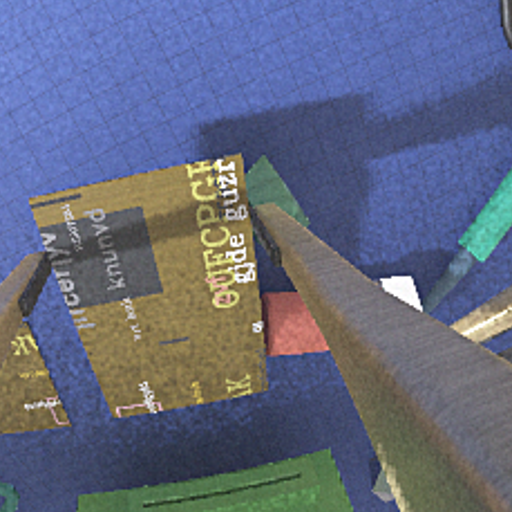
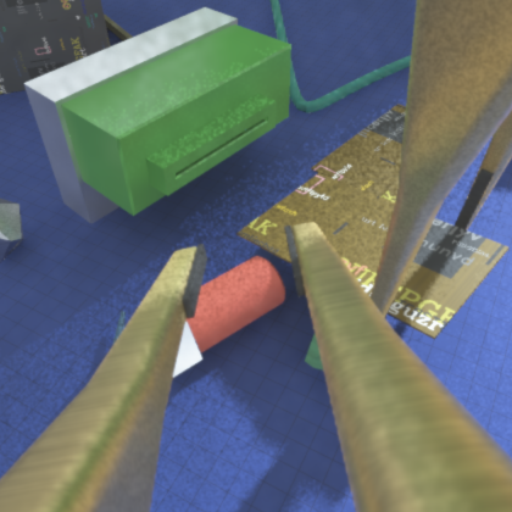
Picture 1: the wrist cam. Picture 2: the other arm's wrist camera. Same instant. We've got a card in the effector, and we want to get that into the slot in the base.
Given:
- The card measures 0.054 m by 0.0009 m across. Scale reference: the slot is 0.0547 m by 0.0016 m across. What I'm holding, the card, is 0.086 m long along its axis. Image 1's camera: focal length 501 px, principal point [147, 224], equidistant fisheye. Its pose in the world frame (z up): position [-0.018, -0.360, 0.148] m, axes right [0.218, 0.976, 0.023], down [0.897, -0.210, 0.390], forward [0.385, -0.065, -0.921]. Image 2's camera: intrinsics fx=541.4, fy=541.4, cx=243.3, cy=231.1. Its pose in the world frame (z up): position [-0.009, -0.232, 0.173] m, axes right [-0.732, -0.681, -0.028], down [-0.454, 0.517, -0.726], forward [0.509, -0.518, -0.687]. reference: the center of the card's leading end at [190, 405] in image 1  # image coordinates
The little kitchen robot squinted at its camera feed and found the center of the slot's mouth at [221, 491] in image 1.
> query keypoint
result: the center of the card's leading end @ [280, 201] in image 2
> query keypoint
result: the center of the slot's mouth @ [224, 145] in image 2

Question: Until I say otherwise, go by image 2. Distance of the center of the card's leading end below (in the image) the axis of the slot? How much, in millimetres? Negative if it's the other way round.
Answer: 9.8
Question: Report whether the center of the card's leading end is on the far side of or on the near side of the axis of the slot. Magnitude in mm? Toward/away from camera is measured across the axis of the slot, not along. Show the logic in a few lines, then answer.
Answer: Image 2: tip at [280, 201], slot at [224, 145]
Image 1: tip at [190, 405], slot at [221, 491]
Let g be the gap along the axis, d the offset away from image 2's camera, and s the offset downward in image 2
s ≈ 9.8 mm
In image 2 it looks 31.7 mm out along the axis: 0.8 g + 0.6 d - 0.02 s = 31.7
In image 1 it looks -4.0 mm across the axis (right is positive): -0.66 d + 0.75 s = -4.0
Solving: g = 27.0 mm, d = 17.2 mm
So: 17.2 mm to the far side
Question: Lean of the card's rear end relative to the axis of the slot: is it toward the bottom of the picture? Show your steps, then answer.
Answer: Tip at [280, 201]
50 mm back along its center line: [381, 247]
If it were straight, that would be at [380, 257]
The difference has a component of 9.5 px toward the top of the picture
At about 2.66 px/mm, that's 9.5 / 2.66 = 3.6 mm
Its rear end leans asin(3.6 / 50) = 4° that way, so its tip points toward the bottom of the picture
So: no
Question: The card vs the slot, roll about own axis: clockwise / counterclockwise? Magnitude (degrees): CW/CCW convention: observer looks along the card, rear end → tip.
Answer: 1° clockwise
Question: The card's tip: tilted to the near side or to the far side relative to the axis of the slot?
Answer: far side
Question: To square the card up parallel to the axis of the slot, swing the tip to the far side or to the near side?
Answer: near side
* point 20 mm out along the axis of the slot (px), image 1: [214, 457]
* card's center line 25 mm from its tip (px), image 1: [177, 354]
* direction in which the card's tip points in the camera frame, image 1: [0.21, 0.85, 0.48]
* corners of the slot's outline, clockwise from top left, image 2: [178, 173], [266, 118], [266, 121], [178, 176]
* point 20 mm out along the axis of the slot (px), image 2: [260, 164]
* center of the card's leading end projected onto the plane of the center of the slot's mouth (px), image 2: [234, 176]
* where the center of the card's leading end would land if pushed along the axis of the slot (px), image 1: [202, 454]
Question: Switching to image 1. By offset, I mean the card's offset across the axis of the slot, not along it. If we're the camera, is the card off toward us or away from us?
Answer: away from us
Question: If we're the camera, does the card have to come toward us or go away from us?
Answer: toward us
